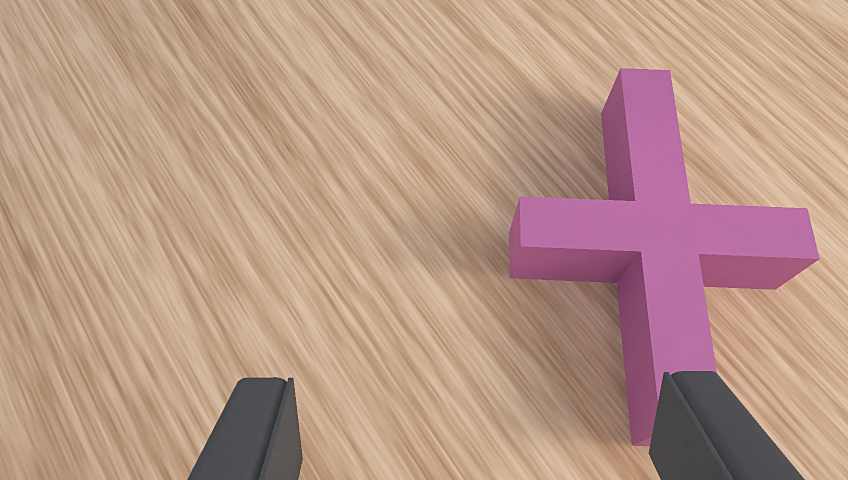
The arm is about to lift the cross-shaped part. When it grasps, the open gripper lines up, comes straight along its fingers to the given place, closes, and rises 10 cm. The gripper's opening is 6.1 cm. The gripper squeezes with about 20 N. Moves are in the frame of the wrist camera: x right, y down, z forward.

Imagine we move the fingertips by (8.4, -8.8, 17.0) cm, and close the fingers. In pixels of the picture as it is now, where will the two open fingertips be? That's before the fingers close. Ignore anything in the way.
(565, 110) and (703, 109)

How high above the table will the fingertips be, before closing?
1.4 cm

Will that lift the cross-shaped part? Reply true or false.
true

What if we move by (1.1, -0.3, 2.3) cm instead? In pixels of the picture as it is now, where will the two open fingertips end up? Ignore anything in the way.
(374, 372) and (667, 368)

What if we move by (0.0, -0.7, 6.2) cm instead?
(344, 326) and (570, 323)
